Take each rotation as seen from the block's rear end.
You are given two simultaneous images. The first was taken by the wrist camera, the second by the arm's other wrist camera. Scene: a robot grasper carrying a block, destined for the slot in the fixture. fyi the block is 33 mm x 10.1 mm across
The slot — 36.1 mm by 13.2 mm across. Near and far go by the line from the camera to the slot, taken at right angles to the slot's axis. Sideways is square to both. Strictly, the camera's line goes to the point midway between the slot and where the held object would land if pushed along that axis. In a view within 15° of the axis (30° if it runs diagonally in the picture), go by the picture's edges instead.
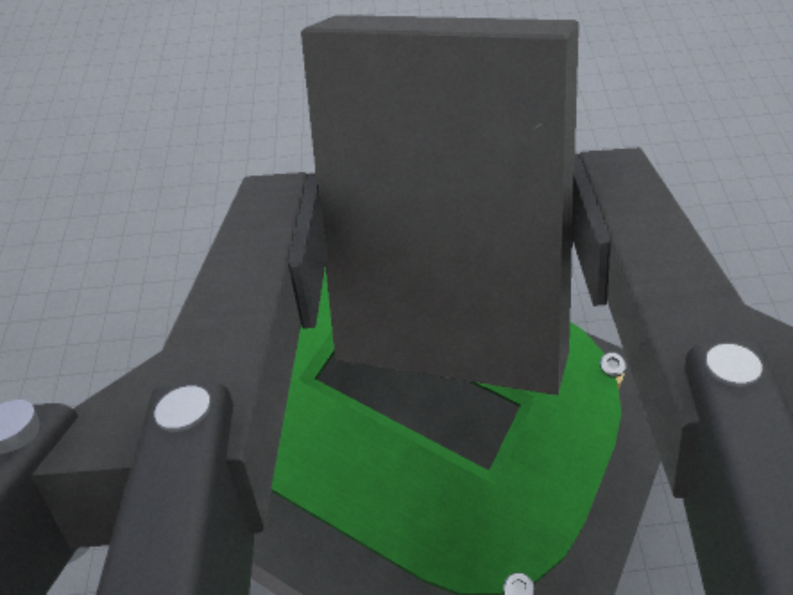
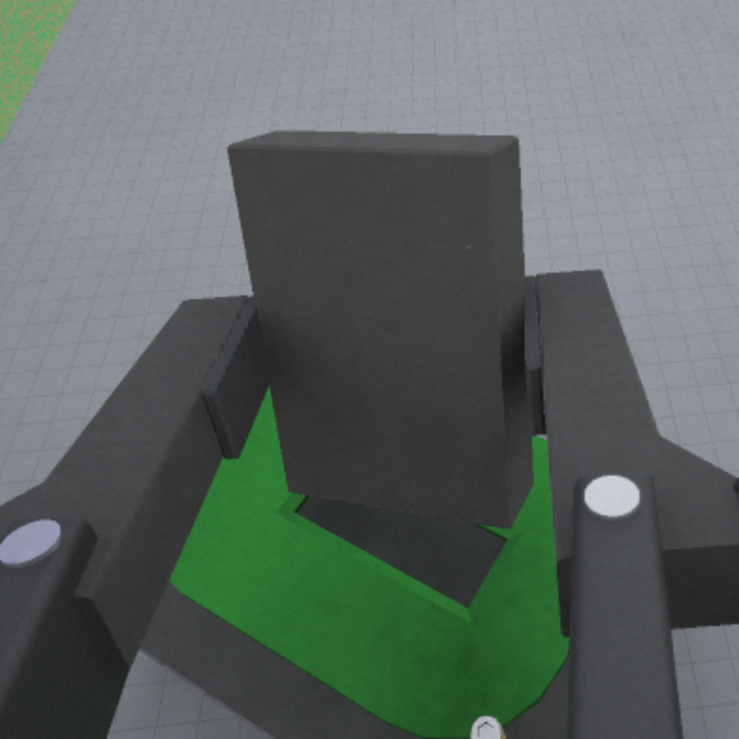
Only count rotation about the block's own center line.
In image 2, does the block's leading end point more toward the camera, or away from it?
away
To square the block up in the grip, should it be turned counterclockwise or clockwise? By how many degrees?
counterclockwise, 19 deg
